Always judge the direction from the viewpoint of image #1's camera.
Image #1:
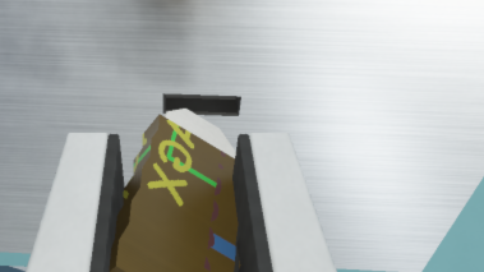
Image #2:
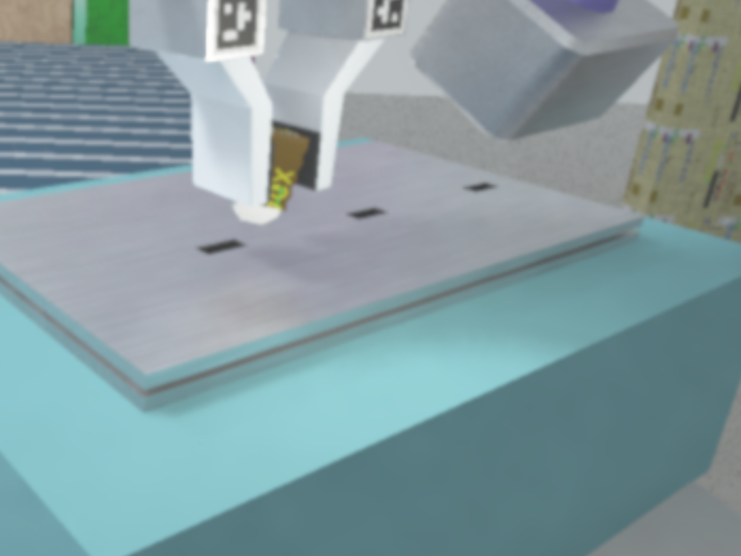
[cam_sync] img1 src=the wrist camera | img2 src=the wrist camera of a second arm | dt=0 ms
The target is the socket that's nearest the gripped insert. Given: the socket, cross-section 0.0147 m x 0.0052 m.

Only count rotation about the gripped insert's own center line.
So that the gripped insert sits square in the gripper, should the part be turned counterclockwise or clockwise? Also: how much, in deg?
counterclockwise, 29°
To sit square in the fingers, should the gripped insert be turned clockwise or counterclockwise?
counterclockwise
